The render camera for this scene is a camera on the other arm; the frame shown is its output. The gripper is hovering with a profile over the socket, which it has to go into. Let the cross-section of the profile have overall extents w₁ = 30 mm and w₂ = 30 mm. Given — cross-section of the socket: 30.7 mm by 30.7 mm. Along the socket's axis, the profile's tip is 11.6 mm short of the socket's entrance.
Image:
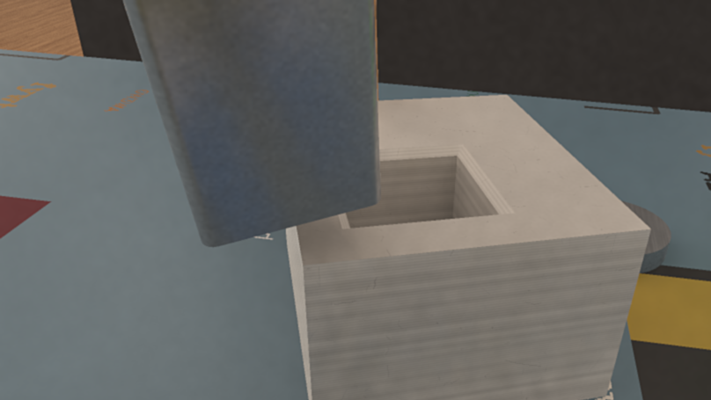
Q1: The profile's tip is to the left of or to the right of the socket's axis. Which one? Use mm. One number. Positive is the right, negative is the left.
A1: -26.1

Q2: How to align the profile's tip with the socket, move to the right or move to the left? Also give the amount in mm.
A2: 26.1 mm right

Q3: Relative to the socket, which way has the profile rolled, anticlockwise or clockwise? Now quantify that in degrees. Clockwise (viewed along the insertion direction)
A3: 9 degrees anticlockwise

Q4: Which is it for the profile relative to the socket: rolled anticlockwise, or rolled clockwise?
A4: Anticlockwise

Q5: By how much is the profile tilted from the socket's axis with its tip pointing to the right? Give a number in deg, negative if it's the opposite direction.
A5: 3

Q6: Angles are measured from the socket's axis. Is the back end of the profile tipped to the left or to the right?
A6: left

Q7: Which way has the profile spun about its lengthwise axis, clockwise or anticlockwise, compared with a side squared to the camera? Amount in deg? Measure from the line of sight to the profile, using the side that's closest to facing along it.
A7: 7 degrees anticlockwise

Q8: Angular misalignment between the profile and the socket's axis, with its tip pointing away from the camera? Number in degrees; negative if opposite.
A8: 13

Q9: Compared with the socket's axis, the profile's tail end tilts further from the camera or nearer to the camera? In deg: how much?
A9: 13 degrees nearer

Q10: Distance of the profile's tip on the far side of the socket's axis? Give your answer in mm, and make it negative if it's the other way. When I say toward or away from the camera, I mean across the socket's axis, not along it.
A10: -18.6

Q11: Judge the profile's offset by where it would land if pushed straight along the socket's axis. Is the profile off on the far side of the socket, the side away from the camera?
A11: No
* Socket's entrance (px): [410, 180]
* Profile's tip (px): [275, 170]
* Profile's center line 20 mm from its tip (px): [256, 69]
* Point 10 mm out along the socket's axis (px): [412, 137]
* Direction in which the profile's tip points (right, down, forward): [-0.02, 0.71, 0.71]
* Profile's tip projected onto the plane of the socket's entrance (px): [280, 227]
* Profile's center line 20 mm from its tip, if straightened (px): [265, 57]
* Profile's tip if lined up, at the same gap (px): [412, 130]
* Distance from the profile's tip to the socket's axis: 32.0 mm
